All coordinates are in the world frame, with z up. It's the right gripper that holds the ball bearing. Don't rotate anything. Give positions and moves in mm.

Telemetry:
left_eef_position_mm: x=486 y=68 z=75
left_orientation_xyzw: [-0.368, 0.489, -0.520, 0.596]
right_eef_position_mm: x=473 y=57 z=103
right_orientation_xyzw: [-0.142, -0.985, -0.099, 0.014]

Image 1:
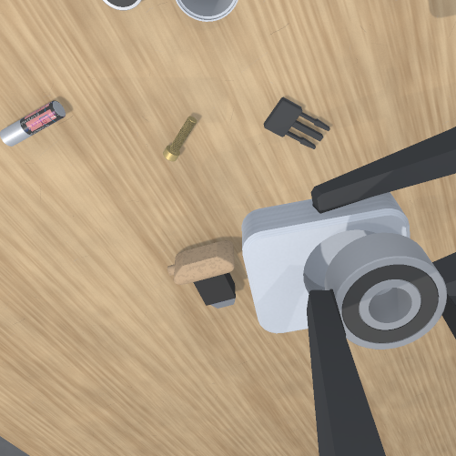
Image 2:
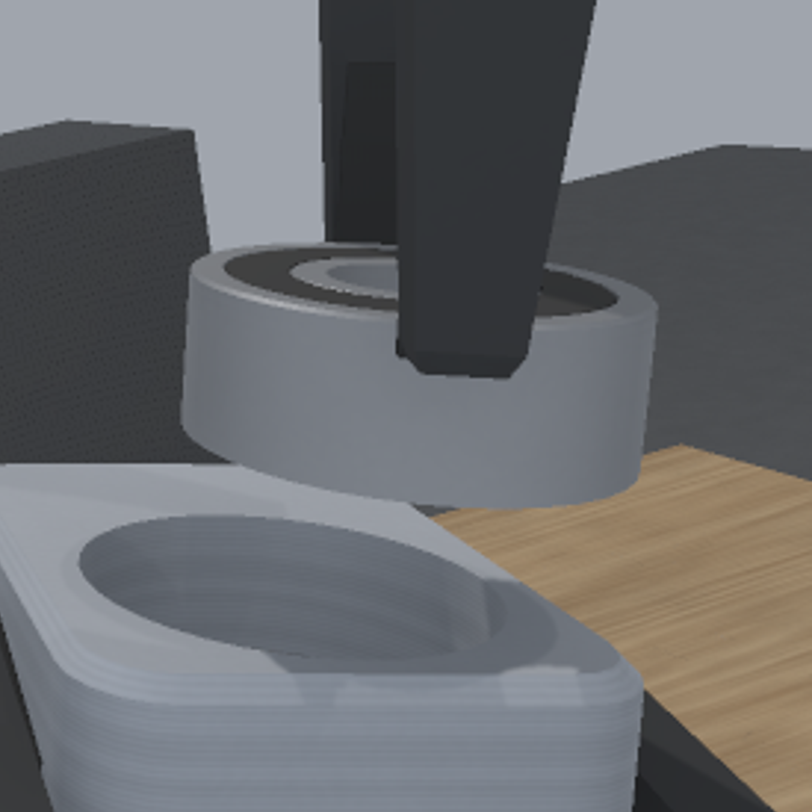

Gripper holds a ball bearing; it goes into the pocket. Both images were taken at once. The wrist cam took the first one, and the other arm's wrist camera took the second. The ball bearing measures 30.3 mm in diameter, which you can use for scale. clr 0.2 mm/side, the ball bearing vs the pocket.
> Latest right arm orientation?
[-0.142, -0.985, -0.099, 0.014]
